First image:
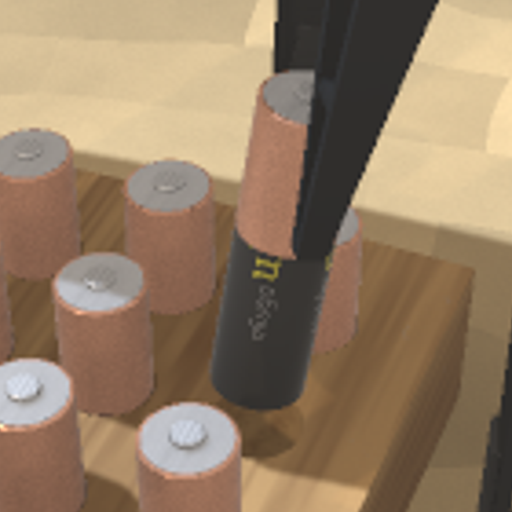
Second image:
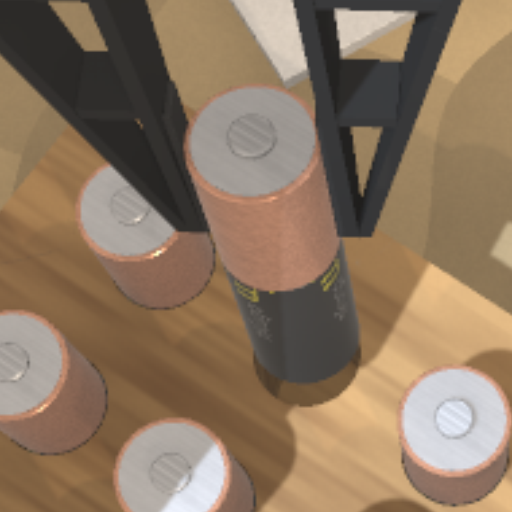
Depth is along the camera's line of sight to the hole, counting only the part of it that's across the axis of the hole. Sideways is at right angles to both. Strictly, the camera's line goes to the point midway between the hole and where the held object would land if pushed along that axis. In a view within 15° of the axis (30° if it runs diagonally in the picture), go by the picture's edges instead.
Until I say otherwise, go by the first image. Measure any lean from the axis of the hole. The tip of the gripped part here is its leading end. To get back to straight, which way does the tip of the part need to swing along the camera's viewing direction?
Away from the camera
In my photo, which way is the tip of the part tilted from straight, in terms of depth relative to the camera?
Toward the camera
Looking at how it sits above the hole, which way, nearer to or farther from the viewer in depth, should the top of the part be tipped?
Toward the viewer
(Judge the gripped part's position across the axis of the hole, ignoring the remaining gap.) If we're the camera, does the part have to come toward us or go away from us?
away from us
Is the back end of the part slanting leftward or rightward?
It slants rightward.
